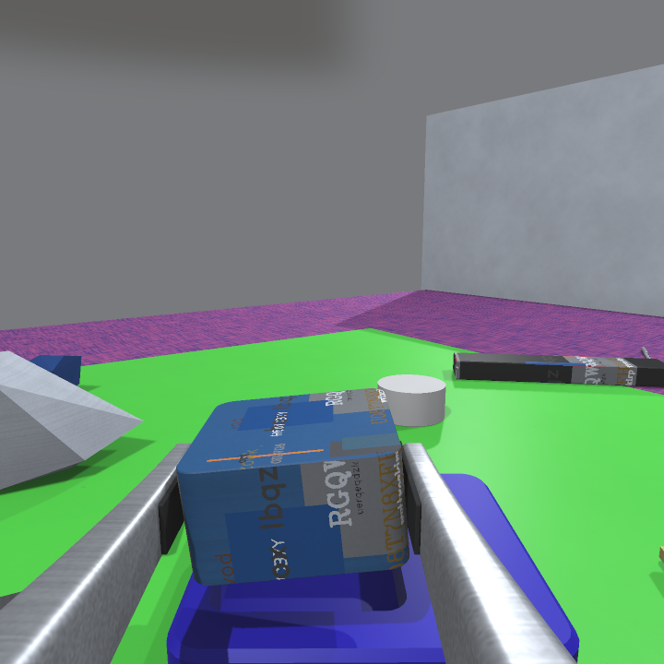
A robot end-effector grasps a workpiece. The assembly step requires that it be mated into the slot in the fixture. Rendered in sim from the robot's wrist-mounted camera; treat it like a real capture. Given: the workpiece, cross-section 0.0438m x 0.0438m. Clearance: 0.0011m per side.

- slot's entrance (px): (310, 551)
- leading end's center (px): (305, 519)
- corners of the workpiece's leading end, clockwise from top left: (230, 485), (390, 470), (412, 568), (188, 588)
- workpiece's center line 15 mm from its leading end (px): (298, 459)
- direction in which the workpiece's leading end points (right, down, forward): [0.10, 0.98, 0.19]

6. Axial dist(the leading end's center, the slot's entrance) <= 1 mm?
no
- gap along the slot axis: 17 mm
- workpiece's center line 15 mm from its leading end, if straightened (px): (305, 459)
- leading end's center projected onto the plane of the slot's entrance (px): (306, 584)

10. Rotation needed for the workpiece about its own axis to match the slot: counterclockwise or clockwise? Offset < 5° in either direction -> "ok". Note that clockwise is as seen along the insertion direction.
ok

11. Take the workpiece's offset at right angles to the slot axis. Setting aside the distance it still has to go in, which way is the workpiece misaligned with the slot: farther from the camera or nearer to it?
Nearer

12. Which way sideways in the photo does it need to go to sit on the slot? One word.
right

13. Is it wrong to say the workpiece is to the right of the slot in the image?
Yes

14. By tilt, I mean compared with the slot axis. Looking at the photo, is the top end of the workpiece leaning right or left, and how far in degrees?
Left, 6°

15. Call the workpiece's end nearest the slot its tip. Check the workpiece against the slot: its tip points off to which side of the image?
Right
